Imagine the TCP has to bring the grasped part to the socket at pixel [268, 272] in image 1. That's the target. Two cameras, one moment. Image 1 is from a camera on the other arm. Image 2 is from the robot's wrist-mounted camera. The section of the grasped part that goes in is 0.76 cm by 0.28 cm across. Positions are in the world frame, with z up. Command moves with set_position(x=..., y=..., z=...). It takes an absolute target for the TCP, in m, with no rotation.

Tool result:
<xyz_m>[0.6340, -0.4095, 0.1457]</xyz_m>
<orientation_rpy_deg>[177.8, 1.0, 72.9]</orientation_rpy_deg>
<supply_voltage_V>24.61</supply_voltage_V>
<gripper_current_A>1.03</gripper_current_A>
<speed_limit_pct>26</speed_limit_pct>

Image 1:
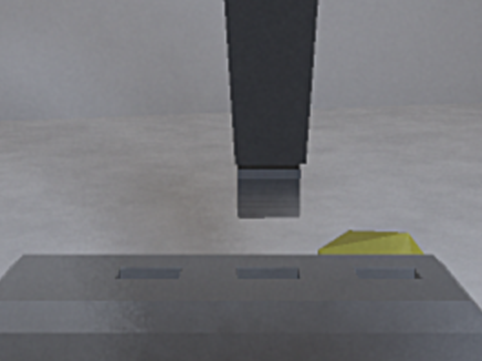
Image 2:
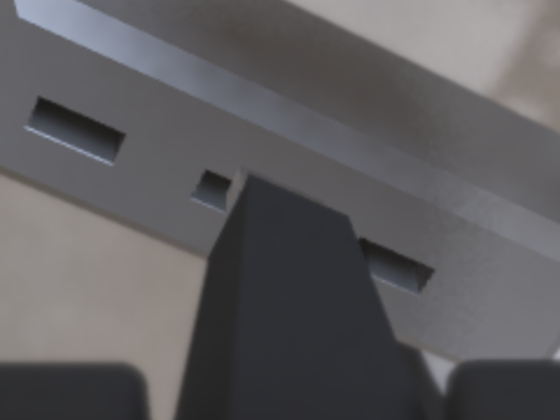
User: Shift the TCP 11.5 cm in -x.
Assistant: set_position(x=0.5190, y=-0.4095, z=0.1457)
